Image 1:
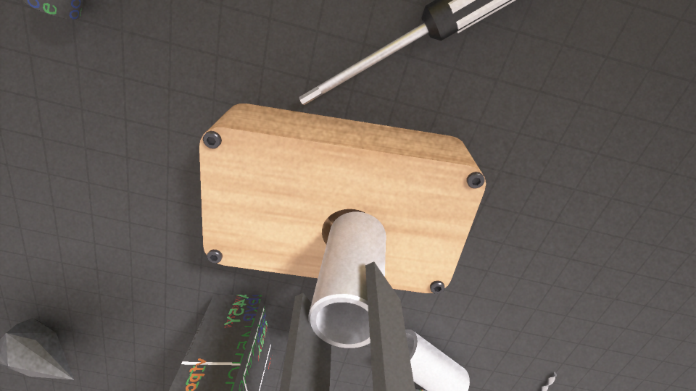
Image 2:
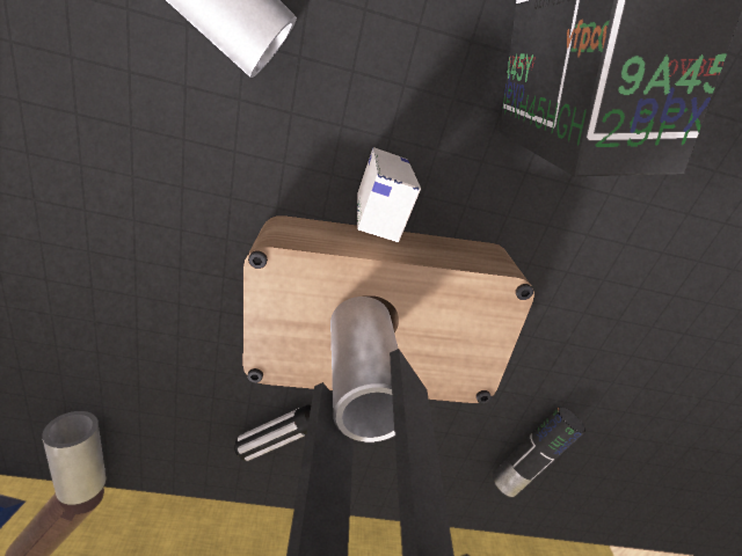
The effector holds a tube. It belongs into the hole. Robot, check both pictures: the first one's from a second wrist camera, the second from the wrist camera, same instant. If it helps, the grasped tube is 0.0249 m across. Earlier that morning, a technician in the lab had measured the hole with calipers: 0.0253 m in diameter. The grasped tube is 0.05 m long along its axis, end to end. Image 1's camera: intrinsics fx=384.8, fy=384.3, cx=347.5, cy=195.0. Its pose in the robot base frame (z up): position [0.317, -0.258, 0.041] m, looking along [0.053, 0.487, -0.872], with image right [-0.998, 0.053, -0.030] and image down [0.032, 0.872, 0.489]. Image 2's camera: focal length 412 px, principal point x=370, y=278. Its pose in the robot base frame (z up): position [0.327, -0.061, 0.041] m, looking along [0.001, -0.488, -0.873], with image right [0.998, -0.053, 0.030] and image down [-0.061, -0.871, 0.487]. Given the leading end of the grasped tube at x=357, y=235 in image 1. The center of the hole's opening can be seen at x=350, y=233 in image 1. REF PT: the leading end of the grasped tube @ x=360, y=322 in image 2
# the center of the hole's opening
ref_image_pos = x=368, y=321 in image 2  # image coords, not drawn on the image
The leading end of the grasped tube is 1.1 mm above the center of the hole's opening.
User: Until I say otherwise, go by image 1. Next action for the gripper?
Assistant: Tilt the tube's rear end 4 deg right, pivoting on its tip. Move the tube 3.4 mm left. Then push it straight in.
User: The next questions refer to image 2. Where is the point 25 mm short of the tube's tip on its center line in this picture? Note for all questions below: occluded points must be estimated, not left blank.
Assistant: x=366, y=361
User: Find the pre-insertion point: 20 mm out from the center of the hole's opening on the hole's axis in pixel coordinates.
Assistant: x=370, y=352
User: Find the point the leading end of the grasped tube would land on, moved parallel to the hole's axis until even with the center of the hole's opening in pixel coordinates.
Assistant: x=360, y=320
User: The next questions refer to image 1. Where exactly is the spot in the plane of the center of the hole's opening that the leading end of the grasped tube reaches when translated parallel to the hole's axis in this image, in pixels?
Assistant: x=357, y=234
